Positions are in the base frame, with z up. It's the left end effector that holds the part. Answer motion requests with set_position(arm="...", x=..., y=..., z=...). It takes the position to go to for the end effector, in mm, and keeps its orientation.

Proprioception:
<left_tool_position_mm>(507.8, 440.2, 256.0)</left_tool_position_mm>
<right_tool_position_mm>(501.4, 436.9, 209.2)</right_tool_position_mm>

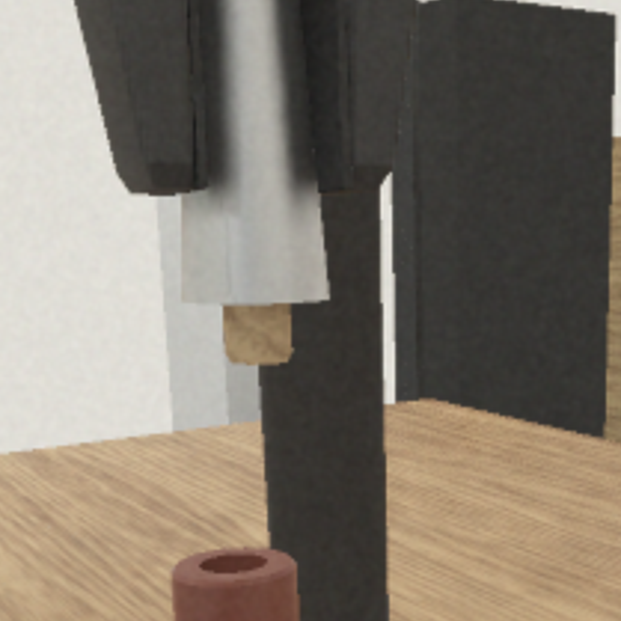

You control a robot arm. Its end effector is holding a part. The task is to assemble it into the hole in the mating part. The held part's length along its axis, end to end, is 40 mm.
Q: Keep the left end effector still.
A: set_position(arm="left", x=507.8, y=440.2, z=256.0)
